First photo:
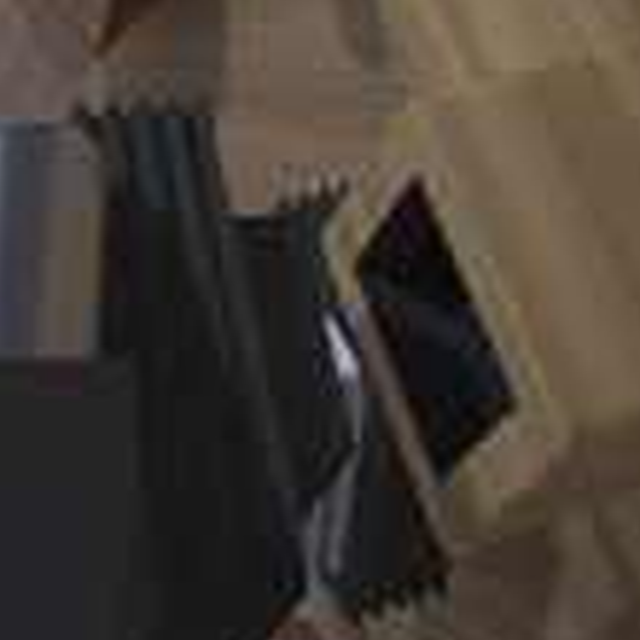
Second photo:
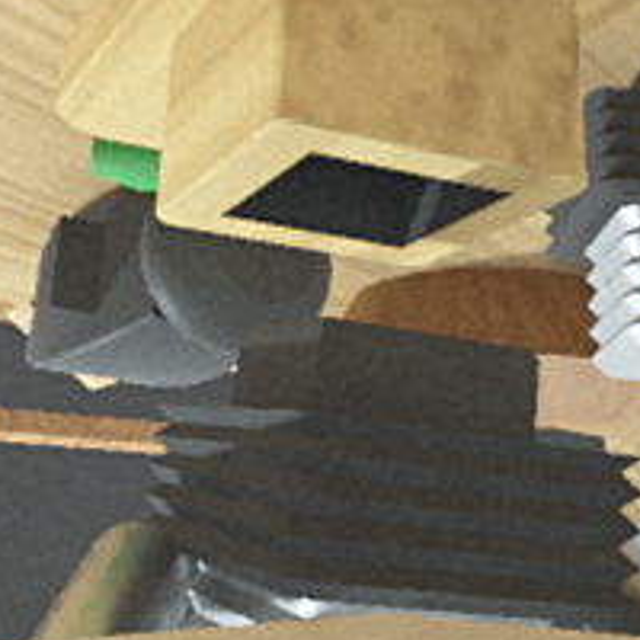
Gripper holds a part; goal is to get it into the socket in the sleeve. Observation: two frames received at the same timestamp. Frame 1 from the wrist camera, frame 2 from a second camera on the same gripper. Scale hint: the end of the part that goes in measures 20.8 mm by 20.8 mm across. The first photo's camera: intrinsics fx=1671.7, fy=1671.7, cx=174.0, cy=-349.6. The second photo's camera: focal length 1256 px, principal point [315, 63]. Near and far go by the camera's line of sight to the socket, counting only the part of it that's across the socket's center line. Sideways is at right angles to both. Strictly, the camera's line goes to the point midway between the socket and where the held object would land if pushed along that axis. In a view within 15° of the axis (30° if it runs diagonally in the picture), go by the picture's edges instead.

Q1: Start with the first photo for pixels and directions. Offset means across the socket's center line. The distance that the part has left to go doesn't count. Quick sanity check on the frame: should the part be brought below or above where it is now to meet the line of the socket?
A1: Above

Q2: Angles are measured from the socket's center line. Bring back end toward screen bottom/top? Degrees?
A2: Toward screen bottom, 8.9°

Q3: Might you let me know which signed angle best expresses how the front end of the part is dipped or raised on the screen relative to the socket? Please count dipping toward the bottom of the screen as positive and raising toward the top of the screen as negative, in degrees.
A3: +8.9°

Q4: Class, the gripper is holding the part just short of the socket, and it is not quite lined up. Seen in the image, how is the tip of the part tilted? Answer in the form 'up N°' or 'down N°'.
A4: down 8.9°

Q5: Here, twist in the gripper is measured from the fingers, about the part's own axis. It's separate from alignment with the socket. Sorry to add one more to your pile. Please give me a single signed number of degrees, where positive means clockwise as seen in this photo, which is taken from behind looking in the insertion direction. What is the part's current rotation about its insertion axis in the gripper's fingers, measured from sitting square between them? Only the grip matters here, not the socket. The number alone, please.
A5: 24.8

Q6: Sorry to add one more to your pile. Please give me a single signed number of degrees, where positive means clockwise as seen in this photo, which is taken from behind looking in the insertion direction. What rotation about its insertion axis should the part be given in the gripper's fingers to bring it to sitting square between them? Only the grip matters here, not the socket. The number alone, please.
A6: -24.8

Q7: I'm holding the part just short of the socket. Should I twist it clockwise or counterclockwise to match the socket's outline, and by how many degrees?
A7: Clockwise, 3.5 degrees.

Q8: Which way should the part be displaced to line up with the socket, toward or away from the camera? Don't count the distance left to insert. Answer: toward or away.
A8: toward
